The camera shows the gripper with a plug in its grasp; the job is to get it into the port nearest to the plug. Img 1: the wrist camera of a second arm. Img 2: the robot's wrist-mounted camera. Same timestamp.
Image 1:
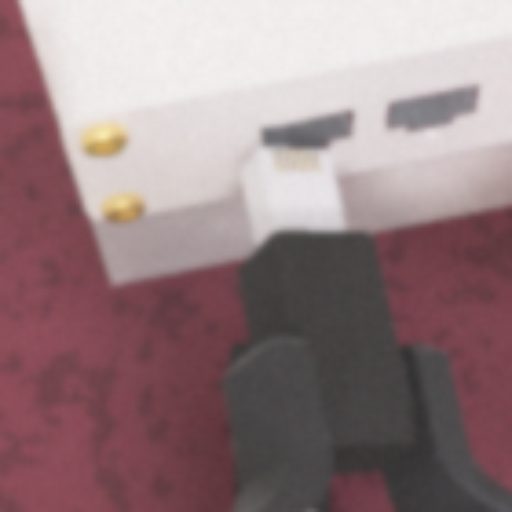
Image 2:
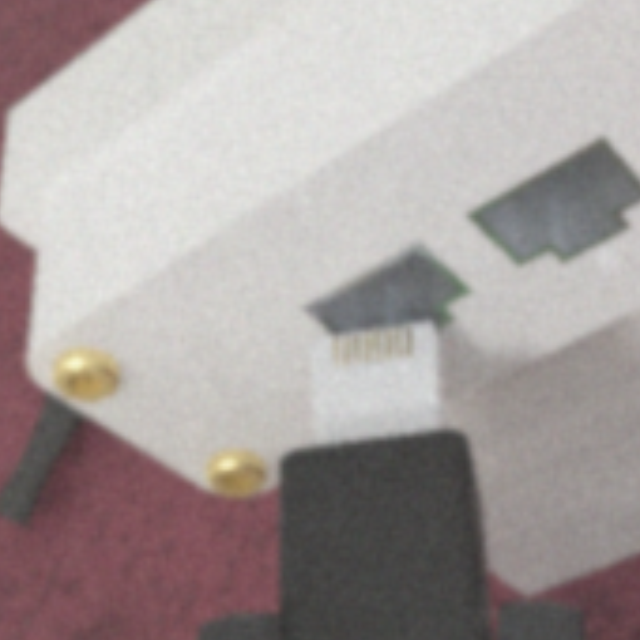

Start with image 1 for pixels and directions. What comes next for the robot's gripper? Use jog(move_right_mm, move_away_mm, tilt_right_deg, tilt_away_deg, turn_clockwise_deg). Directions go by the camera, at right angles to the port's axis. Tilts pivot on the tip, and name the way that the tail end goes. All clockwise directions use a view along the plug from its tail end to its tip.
jog(4.3, -3.5, 1, 0, -27)
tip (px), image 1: (284, 158)
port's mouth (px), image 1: (307, 132)
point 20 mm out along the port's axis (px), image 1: (336, 255)
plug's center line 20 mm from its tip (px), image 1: (310, 281)
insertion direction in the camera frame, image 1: [-0.21, -0.93, 0.30]
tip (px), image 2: (378, 350)
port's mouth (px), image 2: (386, 299)
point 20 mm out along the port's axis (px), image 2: (395, 474)
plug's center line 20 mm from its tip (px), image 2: (385, 525)
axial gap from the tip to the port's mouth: 1.6 mm
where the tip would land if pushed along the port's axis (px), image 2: (377, 337)
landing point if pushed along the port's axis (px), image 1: (281, 149)
